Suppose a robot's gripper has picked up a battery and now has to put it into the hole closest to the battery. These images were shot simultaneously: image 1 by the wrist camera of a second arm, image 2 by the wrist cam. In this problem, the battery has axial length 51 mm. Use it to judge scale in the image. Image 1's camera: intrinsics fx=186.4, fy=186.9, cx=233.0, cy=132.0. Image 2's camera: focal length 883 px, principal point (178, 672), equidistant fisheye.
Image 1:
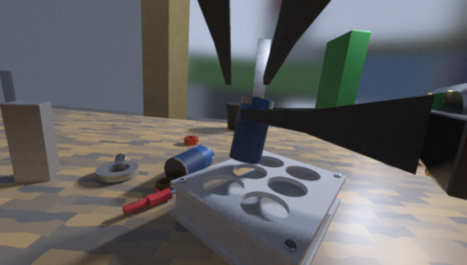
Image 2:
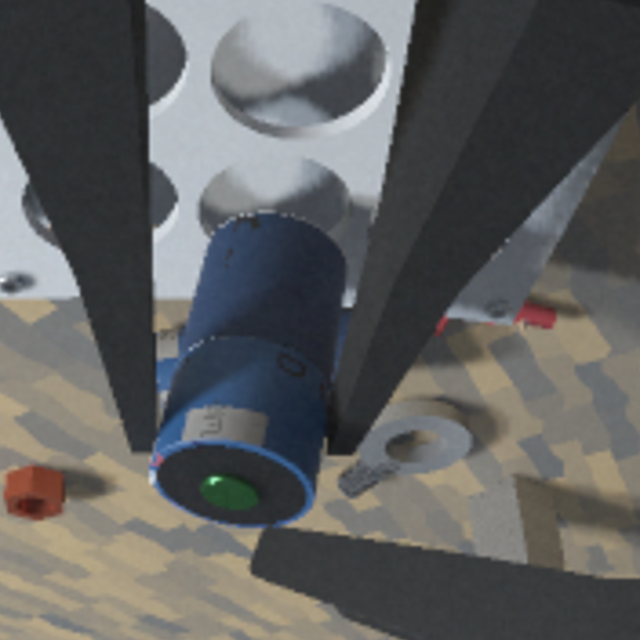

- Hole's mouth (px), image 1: (249, 170)
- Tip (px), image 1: (244, 159)
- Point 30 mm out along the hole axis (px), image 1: (253, 134)
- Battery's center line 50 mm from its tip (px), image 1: (258, 99)
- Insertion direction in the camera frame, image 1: [-0.09, 0.97, 0.23]
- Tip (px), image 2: (276, 262)
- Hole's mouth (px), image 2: (275, 211)
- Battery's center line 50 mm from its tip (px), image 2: (231, 488)
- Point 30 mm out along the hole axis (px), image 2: (286, 333)
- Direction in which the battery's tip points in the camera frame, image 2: [0.20, -0.93, 0.30]
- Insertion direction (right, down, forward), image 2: [0.00, -0.96, 0.29]
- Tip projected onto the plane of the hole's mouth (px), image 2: (274, 234)
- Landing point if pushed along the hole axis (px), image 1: (243, 168)

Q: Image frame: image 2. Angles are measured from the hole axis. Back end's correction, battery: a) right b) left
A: a

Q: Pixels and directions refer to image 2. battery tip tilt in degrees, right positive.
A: 11.1

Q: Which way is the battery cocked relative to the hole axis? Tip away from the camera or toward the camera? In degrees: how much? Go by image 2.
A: Away, 2.4 degrees

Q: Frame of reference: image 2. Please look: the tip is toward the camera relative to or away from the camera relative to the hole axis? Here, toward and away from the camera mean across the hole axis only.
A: Away

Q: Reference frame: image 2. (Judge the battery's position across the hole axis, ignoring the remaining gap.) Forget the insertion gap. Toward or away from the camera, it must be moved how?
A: Toward the camera
